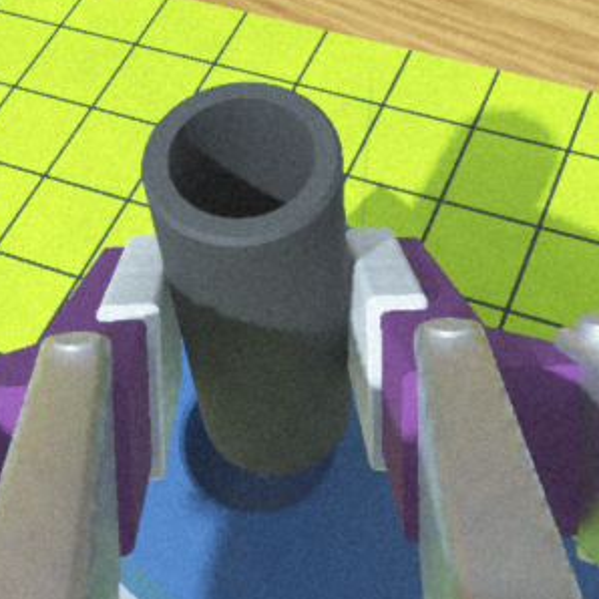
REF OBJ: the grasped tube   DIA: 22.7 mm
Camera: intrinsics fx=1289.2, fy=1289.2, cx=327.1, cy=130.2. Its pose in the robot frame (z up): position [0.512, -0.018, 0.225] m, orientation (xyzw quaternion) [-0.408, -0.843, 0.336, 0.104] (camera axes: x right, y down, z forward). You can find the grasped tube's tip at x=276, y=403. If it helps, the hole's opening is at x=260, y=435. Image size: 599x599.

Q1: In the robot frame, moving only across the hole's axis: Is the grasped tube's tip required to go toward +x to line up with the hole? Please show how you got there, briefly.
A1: Move to the right ≈ -2.7 mm, along [-0.68, 0.72, -0.12]
Move further from the camera ≈ 0.9 mm, along [-0.73, -0.67, 0.11]
x: -2.7 × -0.68 + 0.9 × -0.73 = 1.2 mm
=> Yes

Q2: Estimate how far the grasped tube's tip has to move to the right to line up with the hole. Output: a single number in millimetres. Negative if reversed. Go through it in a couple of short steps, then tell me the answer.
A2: Leading end at x=276, y=403, hole at x=260, y=435
Gap along the axis ≈ 14.7 mm
Pushed straight in, it lands at x=277, y=439
Its miss has a component of 16.7 px to the right
Scale that way ≈ 6.24 px/mm
Offset = 16.7 / 6.24 = 2.7 mm
=> -2.7

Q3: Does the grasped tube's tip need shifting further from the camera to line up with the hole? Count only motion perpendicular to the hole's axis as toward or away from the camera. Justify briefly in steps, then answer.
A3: Leading end at x=276, y=403, hole at x=260, y=435
Gap along the axis ≈ 14.7 mm
Pushed straight in, it lands at x=277, y=439
Its miss has a component of 5.5 px nearer to the camera
Scale that way ≈ 5.96 px/mm
Offset = 5.5 / 5.96 = 0.9 mm
=> Yes

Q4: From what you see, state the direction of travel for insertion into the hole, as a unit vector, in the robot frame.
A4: [0.00, -0.16, -0.99]

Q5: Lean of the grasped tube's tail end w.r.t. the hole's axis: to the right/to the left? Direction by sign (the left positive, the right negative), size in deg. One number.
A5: 3

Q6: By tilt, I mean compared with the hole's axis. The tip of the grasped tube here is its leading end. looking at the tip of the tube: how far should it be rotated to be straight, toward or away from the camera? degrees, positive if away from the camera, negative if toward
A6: +2°

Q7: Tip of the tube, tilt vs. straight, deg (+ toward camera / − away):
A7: 2°

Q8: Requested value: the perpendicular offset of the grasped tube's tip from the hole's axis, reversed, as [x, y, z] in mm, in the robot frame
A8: [1.2, -2.5, 0.4]

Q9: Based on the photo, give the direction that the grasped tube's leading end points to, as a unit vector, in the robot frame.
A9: [-0.01, -0.10, -1.00]

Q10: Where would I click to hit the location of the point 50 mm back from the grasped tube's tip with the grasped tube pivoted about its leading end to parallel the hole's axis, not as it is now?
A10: x=274, y=237
